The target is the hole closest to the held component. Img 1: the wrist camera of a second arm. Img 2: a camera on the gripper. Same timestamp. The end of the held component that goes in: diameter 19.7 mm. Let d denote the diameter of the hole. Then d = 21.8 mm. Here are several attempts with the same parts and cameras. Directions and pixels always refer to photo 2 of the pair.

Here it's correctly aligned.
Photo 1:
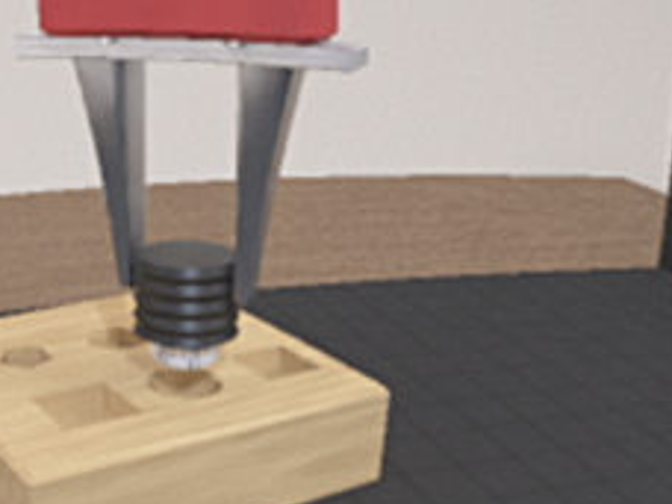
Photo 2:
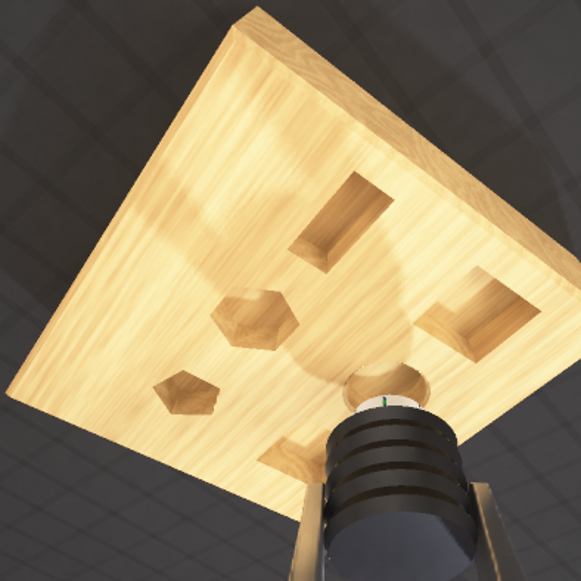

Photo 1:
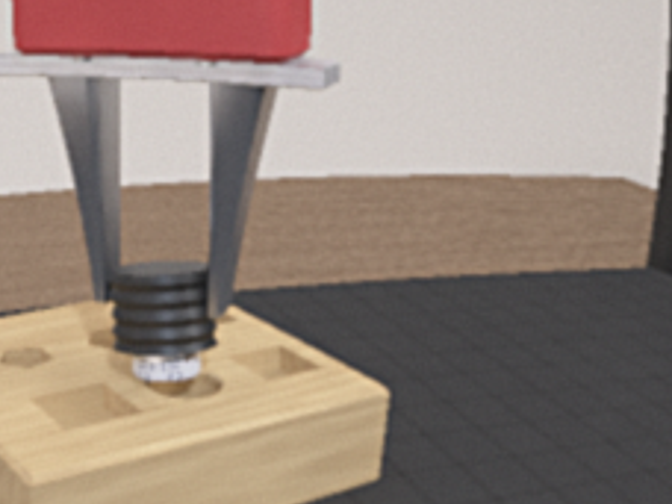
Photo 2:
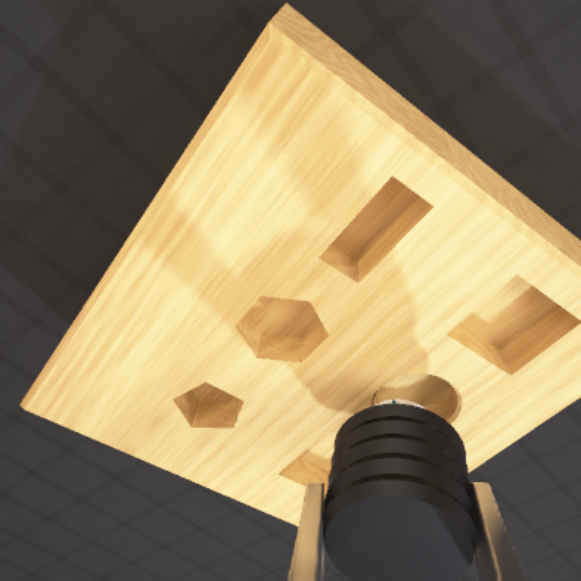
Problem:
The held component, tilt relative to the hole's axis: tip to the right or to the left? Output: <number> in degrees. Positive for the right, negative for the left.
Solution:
+5.3

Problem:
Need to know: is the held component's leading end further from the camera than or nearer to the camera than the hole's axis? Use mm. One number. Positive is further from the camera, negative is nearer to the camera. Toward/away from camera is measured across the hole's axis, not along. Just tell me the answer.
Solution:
+3
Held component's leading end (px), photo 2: (399, 428)
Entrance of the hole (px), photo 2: (416, 406)
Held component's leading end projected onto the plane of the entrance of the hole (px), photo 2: (397, 416)

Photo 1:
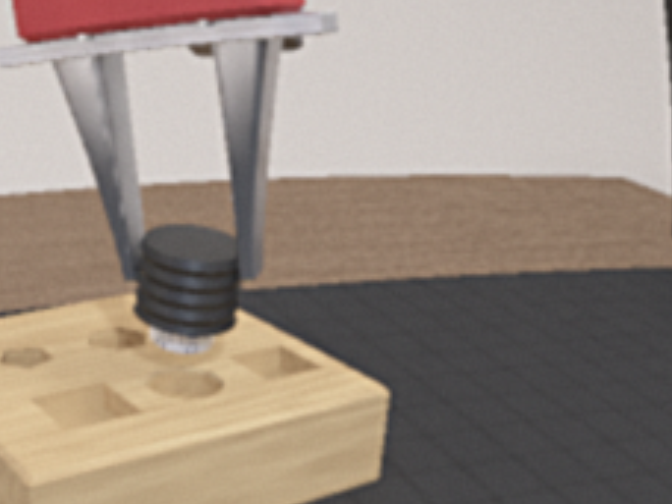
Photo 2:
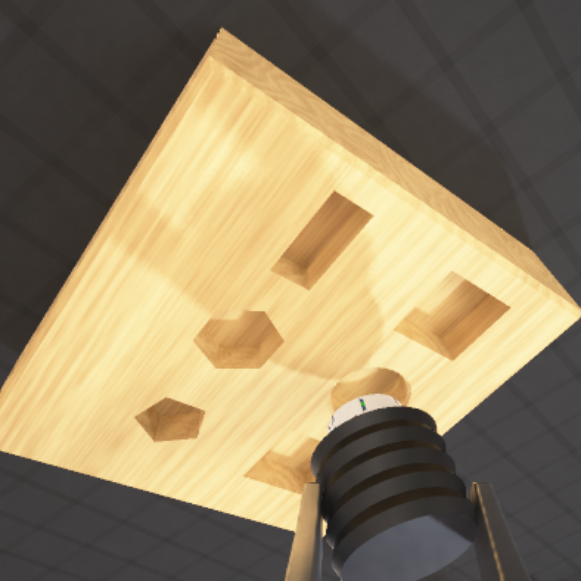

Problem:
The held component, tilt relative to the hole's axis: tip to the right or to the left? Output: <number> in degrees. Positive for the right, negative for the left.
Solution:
-6.5

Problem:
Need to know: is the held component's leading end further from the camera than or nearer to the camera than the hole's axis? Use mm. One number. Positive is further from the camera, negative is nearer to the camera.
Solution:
-7
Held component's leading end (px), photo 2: (364, 419)
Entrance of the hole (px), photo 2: (369, 398)
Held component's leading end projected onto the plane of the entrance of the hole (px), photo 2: (357, 383)

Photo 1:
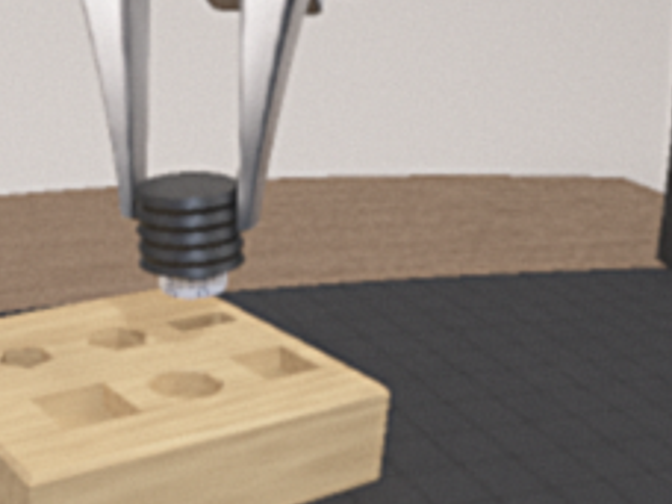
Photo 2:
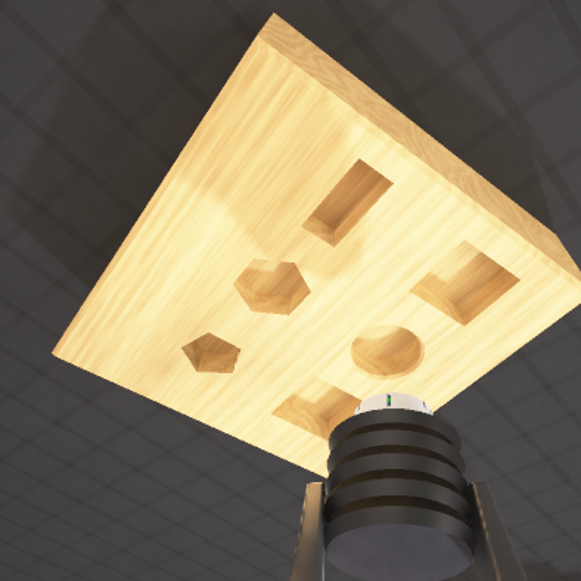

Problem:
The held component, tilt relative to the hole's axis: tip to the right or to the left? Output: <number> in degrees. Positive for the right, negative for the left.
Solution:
+3.2

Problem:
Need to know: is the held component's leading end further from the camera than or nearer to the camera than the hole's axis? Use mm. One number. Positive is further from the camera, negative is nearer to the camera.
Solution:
-7
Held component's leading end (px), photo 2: (393, 415)
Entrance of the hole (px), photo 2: (386, 353)
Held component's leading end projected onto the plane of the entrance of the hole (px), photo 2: (385, 335)
